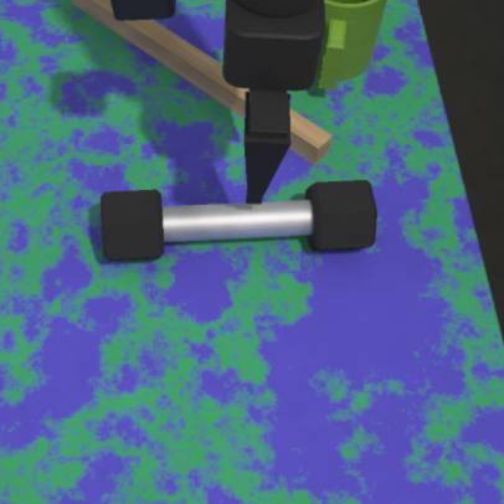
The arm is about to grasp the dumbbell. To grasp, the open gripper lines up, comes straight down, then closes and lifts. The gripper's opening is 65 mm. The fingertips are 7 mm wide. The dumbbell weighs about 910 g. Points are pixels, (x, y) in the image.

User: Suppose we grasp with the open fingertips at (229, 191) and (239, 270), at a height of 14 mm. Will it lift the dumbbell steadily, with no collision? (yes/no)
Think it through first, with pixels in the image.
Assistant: Way in: clear.
The fingers overlap it by 20 mm from their tips.
Width at the pads: 23 mm
Once gripped, the pads press on it head-on.
Weight: about 910 g
Center of mass: (236, 220), 1 mm horizontally from the middle of where it's gripped
The pads can hold that.
Answer: yes
